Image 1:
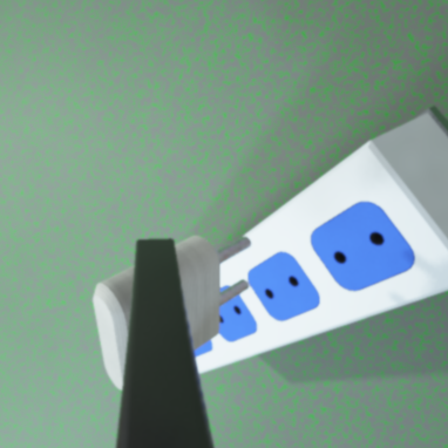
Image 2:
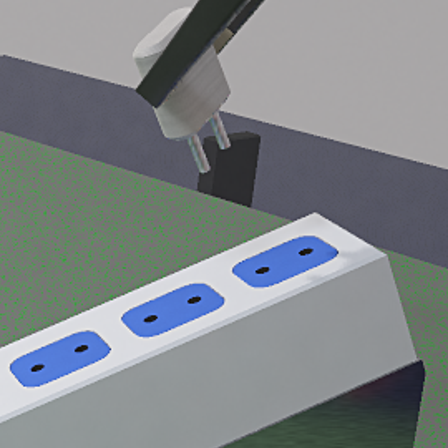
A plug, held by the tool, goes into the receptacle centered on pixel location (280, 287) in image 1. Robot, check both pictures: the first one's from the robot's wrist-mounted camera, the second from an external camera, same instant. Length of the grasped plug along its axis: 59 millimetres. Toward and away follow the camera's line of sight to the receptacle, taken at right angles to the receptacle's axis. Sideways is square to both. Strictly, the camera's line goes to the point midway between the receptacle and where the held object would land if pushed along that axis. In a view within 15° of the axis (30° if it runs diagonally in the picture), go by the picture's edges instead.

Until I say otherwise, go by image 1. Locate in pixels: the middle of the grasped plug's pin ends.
(246, 263)
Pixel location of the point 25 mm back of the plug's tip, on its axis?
(194, 293)
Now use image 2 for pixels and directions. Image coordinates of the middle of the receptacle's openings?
(172, 309)
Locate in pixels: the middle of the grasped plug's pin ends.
(215, 159)
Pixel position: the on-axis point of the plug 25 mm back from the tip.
(194, 104)
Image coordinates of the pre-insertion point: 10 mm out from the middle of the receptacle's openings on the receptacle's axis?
(165, 287)
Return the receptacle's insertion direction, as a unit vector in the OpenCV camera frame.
[0.35, 0.89, 0.29]
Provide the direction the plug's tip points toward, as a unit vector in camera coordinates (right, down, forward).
[0.41, 0.87, 0.28]
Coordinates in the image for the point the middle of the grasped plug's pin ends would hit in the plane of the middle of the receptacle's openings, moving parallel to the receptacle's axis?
(246, 256)
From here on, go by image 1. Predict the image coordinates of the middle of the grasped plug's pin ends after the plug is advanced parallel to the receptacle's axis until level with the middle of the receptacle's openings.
(316, 221)
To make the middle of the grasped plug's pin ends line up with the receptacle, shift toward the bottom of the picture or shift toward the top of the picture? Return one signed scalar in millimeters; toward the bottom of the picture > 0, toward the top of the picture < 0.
16
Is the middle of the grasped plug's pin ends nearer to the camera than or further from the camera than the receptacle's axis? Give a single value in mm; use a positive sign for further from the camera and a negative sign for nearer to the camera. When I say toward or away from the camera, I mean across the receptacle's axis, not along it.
-41
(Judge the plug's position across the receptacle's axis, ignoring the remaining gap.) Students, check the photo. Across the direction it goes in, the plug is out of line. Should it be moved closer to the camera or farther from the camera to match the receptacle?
Farther
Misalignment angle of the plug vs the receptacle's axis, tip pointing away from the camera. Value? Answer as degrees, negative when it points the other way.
-3
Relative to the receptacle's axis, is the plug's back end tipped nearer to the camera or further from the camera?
further
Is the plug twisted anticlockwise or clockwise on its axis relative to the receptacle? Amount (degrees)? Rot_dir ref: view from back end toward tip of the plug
39 degrees anticlockwise
